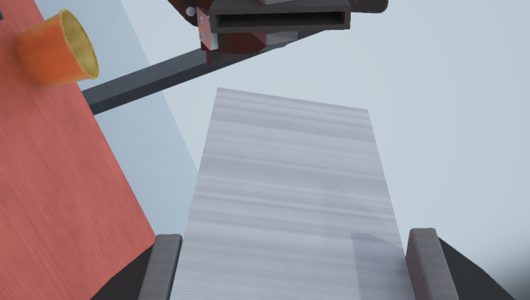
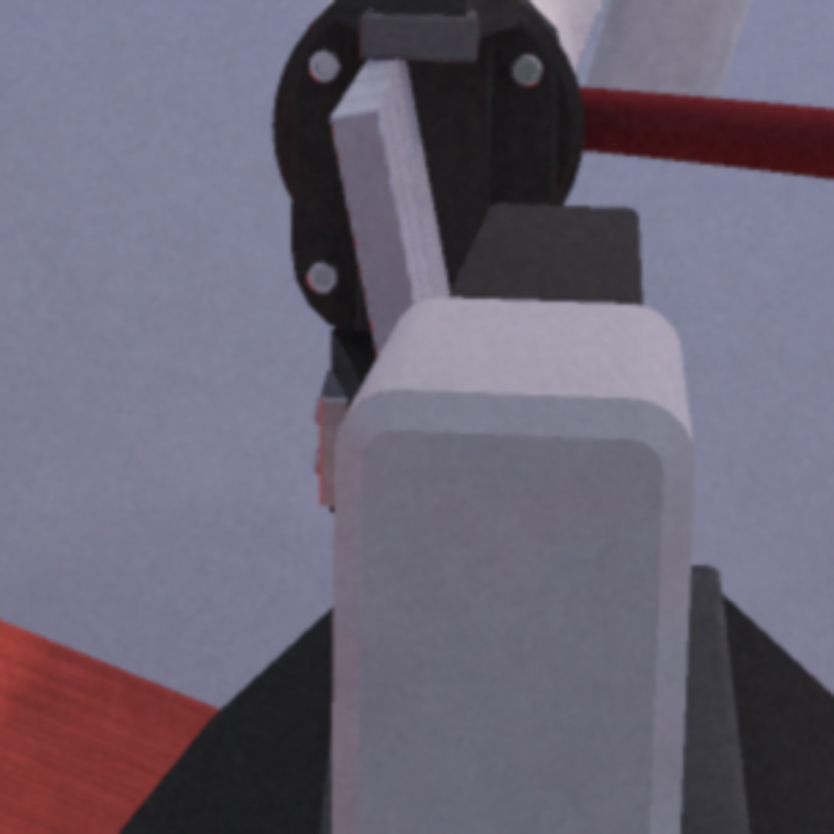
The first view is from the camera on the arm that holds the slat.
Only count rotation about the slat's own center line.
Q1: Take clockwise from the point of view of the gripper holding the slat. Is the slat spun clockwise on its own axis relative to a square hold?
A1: yes
